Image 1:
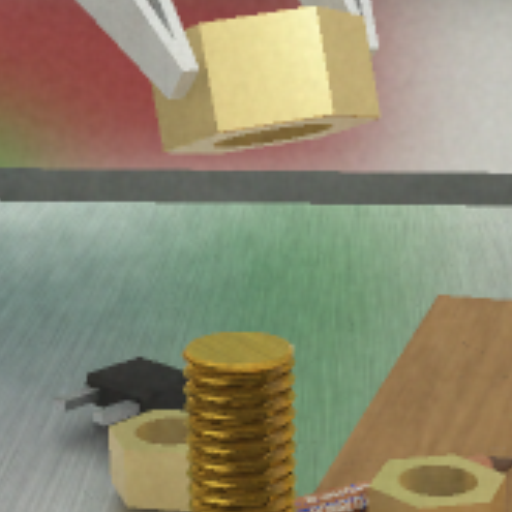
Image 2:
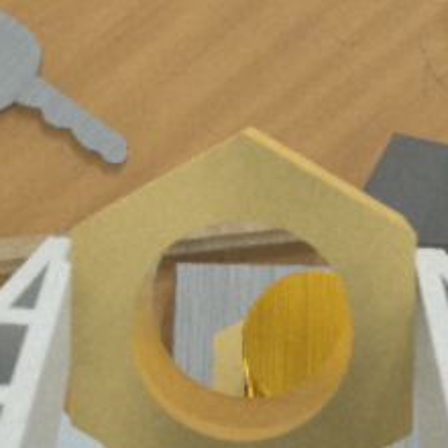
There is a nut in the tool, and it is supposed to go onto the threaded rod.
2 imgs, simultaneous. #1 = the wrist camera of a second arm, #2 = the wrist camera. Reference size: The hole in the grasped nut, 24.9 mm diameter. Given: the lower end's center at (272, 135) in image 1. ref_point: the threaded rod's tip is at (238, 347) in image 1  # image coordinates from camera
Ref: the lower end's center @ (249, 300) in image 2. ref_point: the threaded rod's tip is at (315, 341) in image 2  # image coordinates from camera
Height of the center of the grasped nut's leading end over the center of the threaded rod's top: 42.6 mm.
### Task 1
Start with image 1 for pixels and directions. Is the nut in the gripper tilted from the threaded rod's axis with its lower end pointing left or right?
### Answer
right
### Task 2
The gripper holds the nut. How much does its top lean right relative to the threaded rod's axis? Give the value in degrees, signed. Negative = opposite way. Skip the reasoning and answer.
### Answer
-8.8
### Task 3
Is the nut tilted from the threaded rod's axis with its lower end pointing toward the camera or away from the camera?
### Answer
toward
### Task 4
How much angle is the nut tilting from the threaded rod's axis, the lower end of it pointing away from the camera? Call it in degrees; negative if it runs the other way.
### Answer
-16.9
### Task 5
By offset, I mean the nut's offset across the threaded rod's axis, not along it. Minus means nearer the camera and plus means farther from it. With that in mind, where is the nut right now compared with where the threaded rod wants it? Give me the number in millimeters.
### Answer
+6.1 mm
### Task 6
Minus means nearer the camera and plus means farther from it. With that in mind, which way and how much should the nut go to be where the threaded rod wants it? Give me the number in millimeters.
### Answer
-6.1 mm
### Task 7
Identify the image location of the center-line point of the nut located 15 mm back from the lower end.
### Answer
(259, 60)
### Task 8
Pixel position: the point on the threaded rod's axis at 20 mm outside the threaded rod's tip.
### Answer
(236, 253)
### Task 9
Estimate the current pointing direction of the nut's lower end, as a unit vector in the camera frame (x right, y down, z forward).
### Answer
[0.16, 0.98, 0.15]
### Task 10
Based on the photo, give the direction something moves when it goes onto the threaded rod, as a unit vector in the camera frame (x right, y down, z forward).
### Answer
[-0.01, 0.91, 0.42]
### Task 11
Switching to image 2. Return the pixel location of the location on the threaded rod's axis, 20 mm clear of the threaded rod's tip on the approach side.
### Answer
(320, 322)
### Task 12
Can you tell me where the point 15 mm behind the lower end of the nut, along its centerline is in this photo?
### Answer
(243, 322)
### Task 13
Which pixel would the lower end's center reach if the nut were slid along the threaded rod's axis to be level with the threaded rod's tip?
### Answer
(252, 345)
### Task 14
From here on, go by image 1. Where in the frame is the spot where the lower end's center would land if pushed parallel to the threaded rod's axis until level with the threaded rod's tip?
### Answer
(275, 337)
